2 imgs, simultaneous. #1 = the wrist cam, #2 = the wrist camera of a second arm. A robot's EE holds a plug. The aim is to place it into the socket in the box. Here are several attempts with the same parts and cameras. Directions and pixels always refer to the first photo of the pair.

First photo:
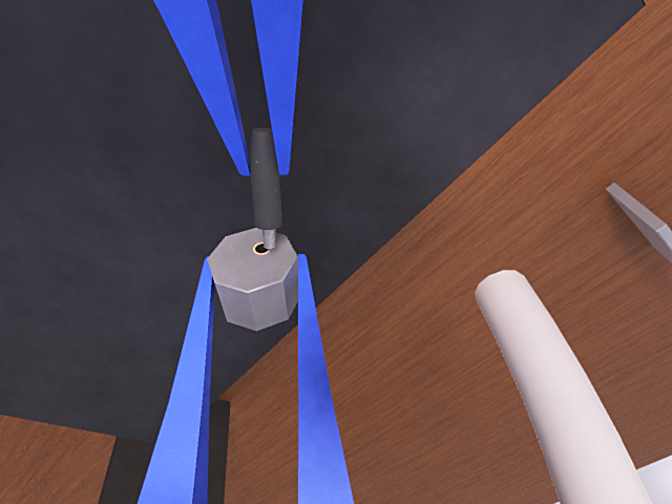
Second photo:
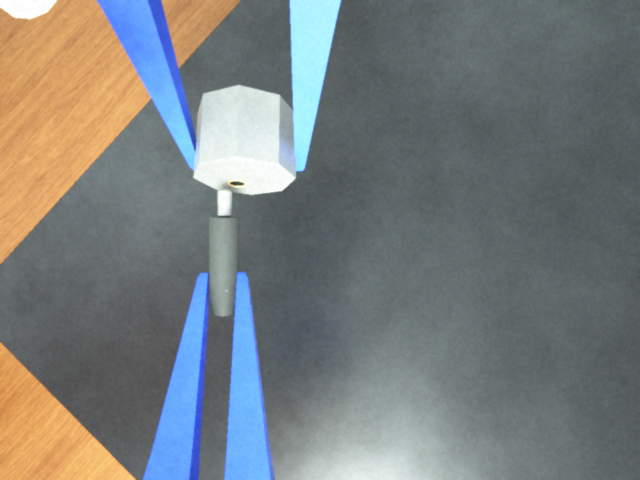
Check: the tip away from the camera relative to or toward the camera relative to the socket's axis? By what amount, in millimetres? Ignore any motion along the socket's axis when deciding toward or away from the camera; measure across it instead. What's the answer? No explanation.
toward, 4 mm
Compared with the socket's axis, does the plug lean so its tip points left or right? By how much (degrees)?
left, 5°
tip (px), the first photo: (270, 247)
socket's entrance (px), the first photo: (262, 248)

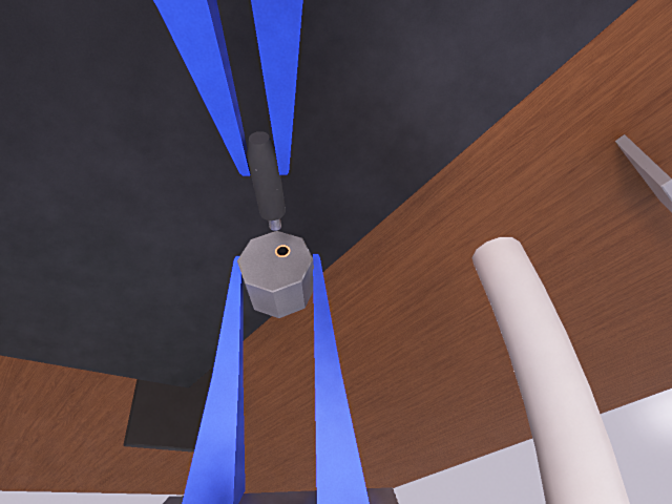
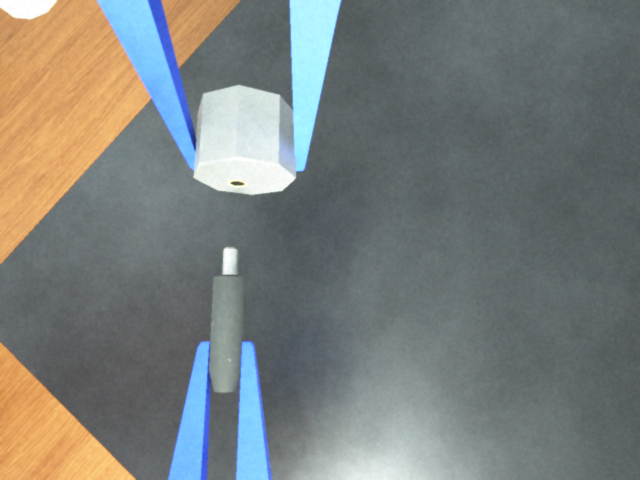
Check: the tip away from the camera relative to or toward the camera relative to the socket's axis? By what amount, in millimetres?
toward, 7 mm
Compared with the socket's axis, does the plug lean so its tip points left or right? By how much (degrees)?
0°
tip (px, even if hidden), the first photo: (275, 227)
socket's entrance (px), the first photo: (282, 251)

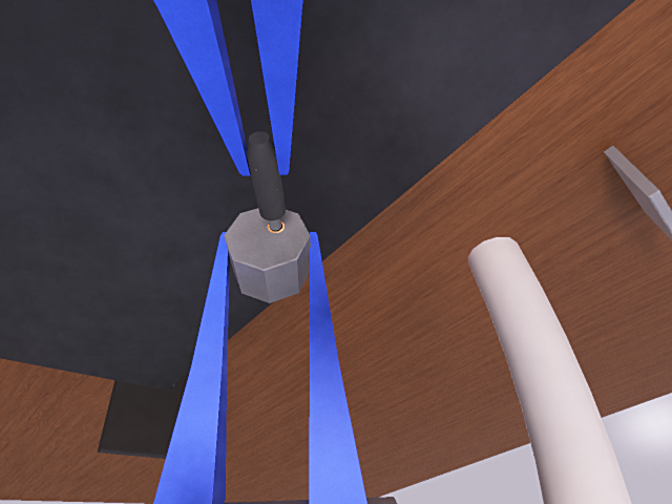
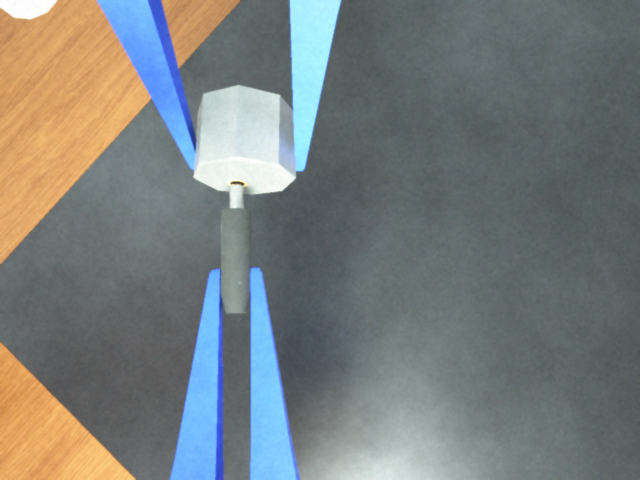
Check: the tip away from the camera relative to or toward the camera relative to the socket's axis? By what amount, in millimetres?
toward, 2 mm
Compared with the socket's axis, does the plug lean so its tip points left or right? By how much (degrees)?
right, 2°
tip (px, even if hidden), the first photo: (275, 227)
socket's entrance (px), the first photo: (276, 226)

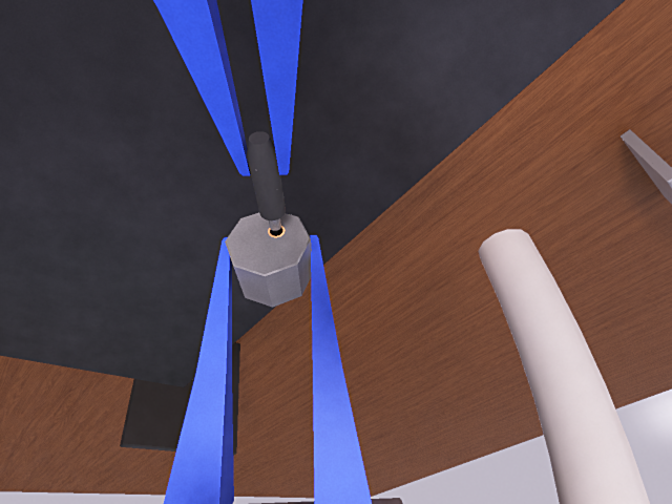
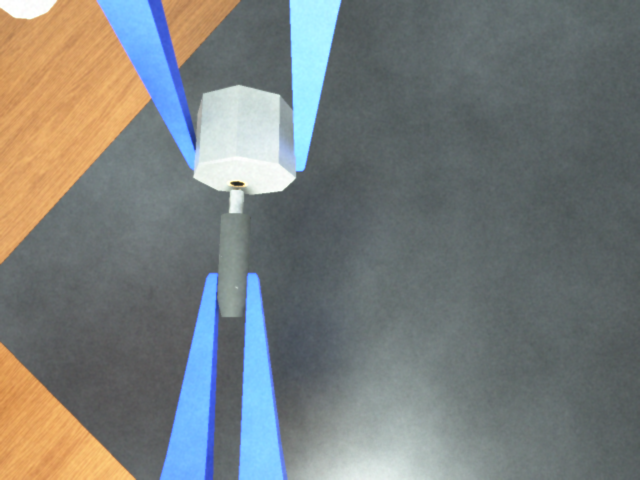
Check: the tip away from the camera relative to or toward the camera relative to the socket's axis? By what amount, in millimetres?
0 mm
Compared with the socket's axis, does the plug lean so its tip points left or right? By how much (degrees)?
0°
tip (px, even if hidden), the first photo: (275, 227)
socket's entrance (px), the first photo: (276, 231)

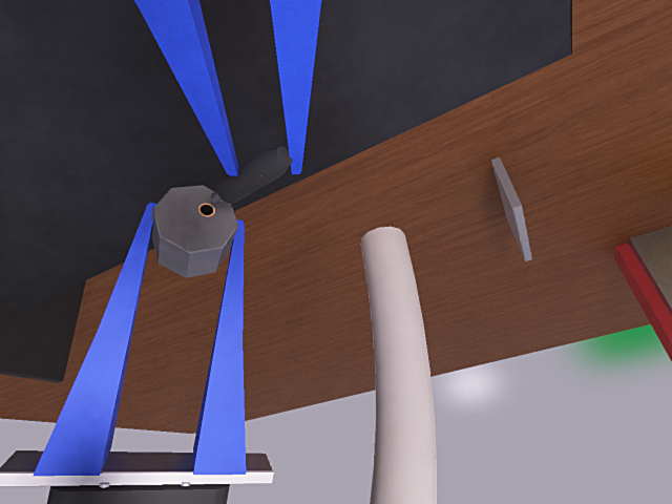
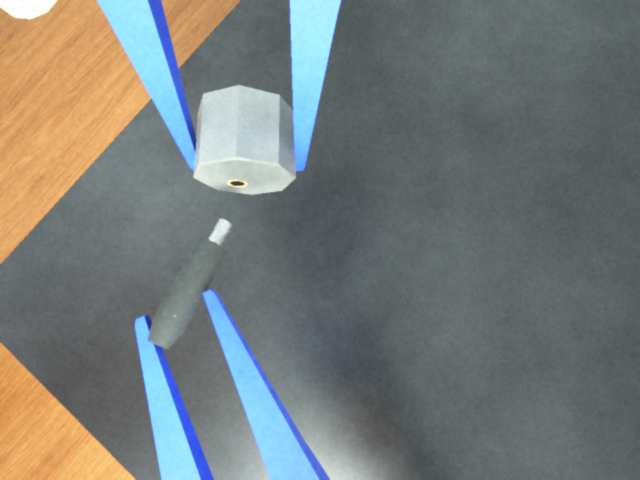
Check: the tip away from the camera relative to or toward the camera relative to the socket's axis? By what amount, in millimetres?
toward, 4 mm
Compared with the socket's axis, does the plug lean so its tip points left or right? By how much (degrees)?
left, 24°
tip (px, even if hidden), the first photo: (215, 198)
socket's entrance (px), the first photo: (206, 209)
